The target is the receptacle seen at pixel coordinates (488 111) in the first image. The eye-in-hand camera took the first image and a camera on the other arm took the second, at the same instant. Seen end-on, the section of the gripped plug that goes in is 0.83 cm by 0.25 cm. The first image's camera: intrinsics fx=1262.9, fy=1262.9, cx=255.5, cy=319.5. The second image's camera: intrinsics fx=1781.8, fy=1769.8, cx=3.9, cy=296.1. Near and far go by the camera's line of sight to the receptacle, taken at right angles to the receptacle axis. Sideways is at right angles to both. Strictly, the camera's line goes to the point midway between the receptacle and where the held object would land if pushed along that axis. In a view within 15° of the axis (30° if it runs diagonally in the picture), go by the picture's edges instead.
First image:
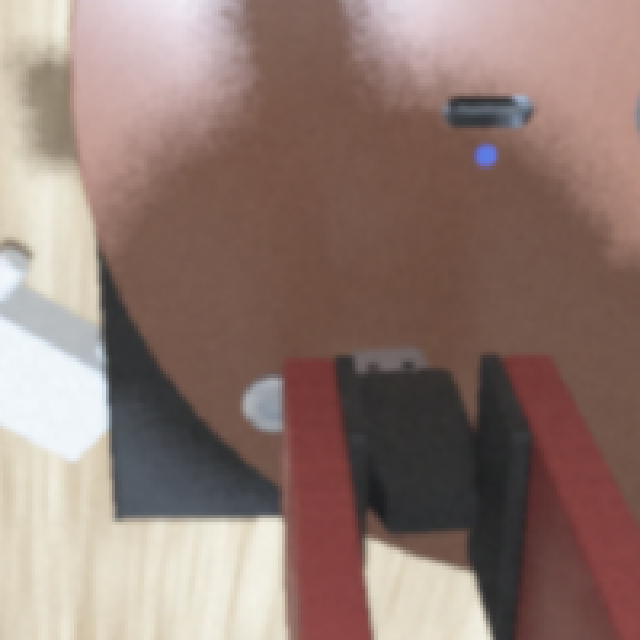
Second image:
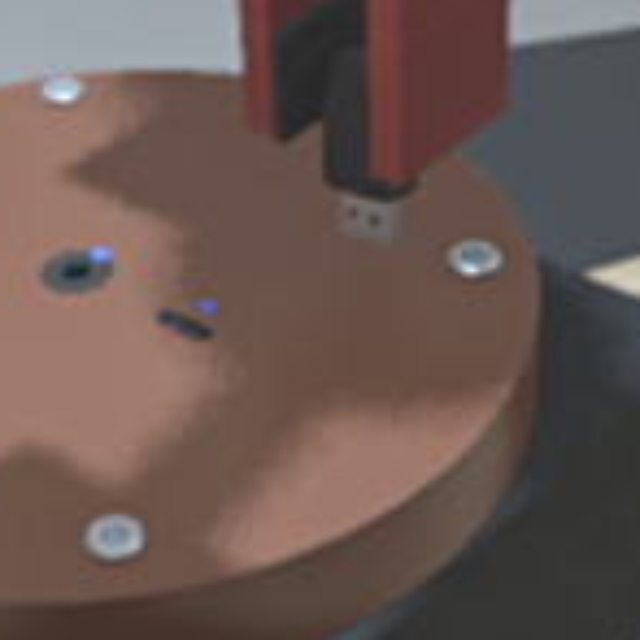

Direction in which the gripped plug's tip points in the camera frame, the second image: [0.09, 0.88, 0.46]

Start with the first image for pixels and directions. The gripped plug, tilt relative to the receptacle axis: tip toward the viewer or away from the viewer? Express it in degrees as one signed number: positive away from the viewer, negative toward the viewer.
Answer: -9
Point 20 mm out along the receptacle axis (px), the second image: x=170, y=195
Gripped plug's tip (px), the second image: x=369, y=236
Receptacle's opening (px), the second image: x=184, y=325

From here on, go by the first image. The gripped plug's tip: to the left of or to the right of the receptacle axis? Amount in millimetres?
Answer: 18.8 mm left

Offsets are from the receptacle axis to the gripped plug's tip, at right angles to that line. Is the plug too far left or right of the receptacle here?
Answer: left
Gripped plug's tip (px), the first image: x=384, y=357
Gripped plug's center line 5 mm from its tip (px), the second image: x=369, y=201
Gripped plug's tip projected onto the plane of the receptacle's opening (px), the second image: x=370, y=260

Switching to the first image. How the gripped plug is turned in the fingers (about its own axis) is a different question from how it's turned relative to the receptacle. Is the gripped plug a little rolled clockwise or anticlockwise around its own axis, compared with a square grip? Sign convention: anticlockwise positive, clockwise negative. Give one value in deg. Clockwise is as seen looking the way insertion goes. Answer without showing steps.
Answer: 0
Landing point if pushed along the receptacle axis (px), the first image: x=380, y=342

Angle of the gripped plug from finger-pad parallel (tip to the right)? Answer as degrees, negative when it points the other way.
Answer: -4

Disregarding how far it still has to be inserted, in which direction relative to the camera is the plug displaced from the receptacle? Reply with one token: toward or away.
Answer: away

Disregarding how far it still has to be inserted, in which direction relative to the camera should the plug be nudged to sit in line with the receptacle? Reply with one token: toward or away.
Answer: toward
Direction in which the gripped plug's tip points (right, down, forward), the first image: [-0.08, -0.52, 0.85]
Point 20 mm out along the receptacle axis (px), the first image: x=529, y=171
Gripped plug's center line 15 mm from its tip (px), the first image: x=411, y=445
